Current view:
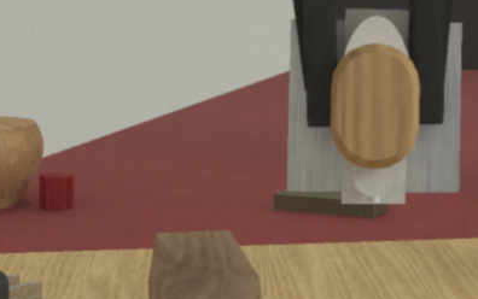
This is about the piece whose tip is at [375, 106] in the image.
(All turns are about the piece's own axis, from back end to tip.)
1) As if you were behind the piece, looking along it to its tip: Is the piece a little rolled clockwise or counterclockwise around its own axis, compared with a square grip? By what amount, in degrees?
counterclockwise, 2°
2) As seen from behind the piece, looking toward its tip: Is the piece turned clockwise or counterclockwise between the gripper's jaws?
counterclockwise
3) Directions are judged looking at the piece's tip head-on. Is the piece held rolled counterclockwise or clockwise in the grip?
clockwise
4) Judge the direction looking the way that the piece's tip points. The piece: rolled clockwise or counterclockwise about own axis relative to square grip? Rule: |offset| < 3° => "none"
none
